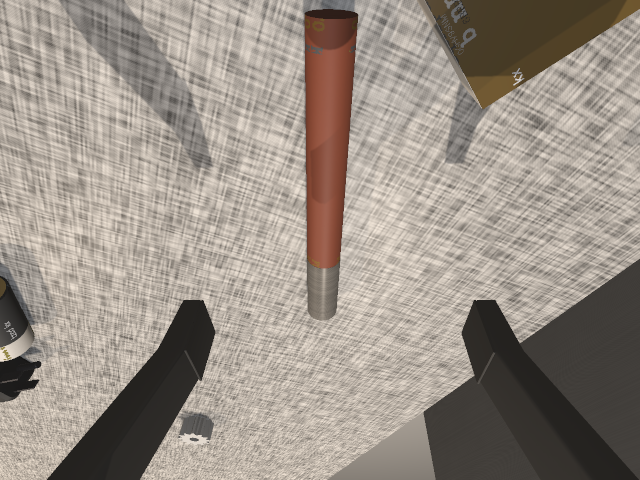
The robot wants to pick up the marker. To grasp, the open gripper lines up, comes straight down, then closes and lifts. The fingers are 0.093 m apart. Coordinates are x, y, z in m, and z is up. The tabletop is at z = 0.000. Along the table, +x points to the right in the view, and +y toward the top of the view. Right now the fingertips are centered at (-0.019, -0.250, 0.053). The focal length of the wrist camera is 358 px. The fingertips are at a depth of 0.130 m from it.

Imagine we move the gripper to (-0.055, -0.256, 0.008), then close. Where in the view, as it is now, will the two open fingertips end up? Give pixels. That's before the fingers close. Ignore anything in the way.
(162, 244) and (358, 243)

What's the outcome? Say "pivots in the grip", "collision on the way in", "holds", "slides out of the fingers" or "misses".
holds

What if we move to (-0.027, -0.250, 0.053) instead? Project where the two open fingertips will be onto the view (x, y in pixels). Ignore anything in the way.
(187, 316) and (443, 316)

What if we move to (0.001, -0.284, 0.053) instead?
(273, 366) and (494, 368)
